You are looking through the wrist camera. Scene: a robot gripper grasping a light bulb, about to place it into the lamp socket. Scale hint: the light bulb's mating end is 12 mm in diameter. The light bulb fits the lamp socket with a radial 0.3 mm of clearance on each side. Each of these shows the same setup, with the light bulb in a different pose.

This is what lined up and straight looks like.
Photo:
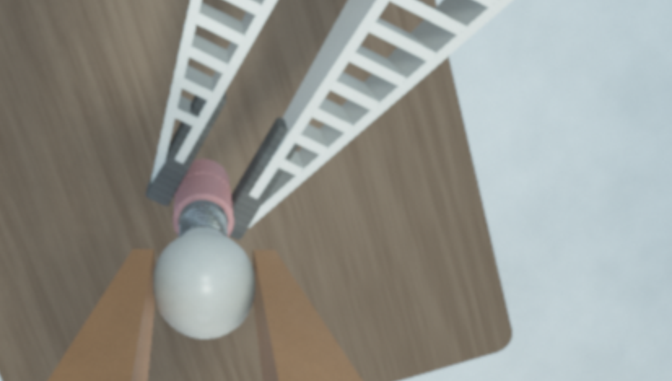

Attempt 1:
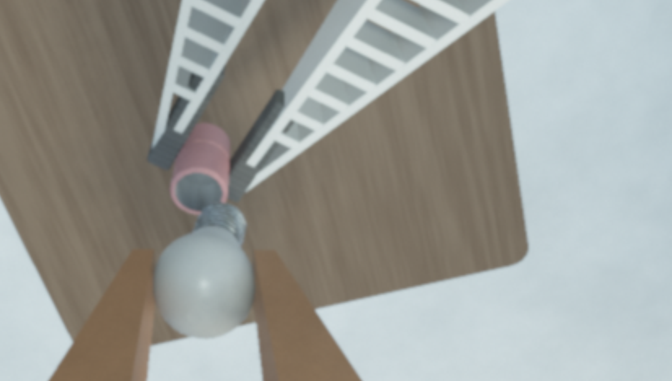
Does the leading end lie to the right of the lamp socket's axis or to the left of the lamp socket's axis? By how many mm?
6.6 mm right
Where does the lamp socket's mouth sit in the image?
(198, 192)

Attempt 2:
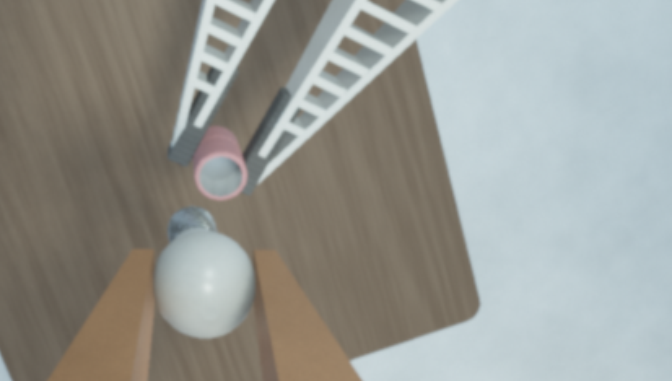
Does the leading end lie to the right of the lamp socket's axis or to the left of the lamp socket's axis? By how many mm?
9.7 mm left
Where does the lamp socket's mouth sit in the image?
(221, 176)

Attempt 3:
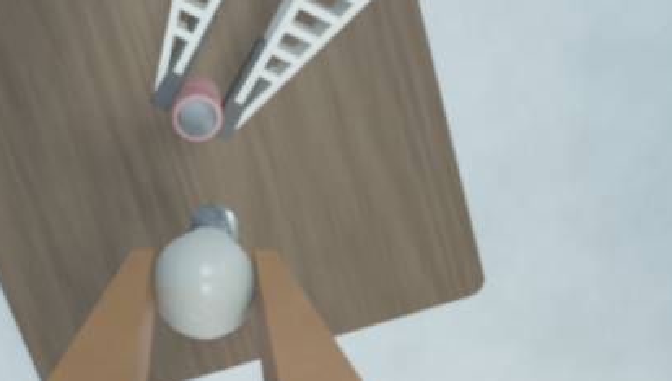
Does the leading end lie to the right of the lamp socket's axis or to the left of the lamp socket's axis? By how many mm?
4.1 mm right
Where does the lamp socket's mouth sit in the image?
(197, 118)

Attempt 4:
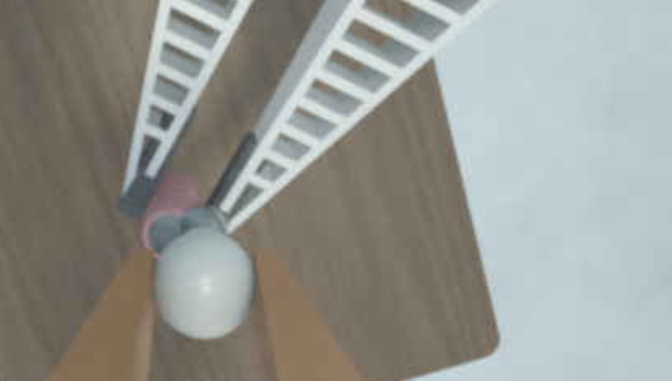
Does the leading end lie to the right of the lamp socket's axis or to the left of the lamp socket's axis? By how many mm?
7.6 mm right
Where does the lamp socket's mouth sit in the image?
(172, 236)
